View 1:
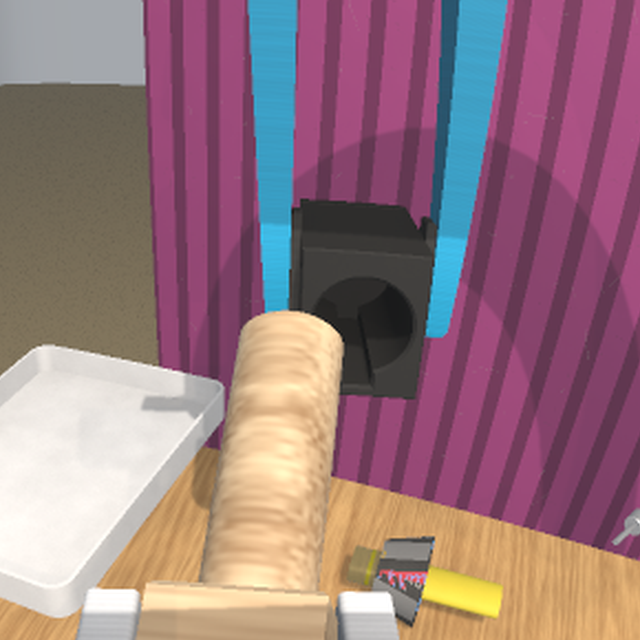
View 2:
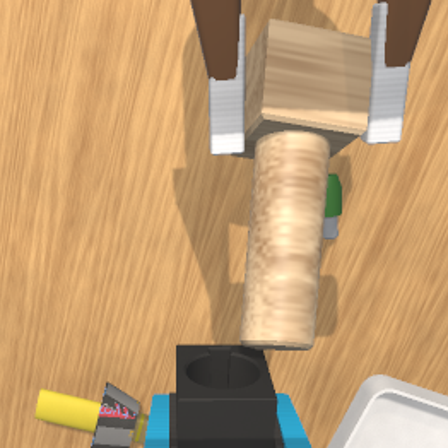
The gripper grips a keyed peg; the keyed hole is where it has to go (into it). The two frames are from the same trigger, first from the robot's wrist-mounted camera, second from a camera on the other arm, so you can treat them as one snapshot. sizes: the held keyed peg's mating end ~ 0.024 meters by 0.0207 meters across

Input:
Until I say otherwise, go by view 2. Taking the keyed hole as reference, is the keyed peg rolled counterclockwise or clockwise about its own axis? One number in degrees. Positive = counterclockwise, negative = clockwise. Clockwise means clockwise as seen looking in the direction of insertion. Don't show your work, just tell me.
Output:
10
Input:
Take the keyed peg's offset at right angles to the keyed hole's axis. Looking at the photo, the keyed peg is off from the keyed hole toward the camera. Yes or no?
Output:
No
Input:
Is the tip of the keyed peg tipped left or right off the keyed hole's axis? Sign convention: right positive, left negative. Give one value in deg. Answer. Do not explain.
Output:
0
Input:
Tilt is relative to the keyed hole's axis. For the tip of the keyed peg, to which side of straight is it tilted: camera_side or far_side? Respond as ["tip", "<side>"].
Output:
["tip", "camera_side"]
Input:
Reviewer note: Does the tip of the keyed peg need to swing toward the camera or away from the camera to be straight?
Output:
The tip needs to swing 31° away from the camera.
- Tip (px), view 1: (292, 339)
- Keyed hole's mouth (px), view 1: (363, 327)
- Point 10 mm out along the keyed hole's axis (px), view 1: (367, 346)
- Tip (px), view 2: (275, 347)
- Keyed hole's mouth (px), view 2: (223, 369)
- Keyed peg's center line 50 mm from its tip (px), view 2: (290, 169)
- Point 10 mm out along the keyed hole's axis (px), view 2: (224, 337)
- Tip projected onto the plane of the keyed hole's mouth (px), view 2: (273, 367)
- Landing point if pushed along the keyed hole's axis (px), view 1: (292, 326)
